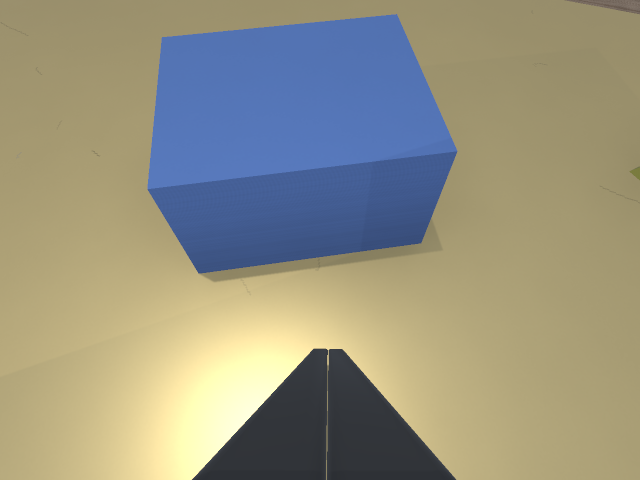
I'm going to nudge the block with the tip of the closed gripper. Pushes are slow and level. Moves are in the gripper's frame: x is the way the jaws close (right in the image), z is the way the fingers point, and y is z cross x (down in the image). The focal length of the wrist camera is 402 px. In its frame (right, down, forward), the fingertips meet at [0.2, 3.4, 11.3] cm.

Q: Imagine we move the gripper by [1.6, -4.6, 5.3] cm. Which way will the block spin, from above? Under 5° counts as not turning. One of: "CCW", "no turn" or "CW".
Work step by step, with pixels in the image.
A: The push goes from [328, 359] to [374, 169].
In the image, it goes mostly up.
The center of mass is at [297, 144]. Projected to the push's height, it's at [299, 169].
The push's line passes right of the center of mass.
Pushing up, right of the center of mass, turns it counterclockwise.
Answer: CCW

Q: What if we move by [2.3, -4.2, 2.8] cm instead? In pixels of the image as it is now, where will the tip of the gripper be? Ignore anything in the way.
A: [403, 192]

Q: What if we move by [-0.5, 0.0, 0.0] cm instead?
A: [311, 359]

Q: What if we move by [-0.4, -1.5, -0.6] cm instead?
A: [314, 323]

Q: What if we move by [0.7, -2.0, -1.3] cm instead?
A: [358, 321]
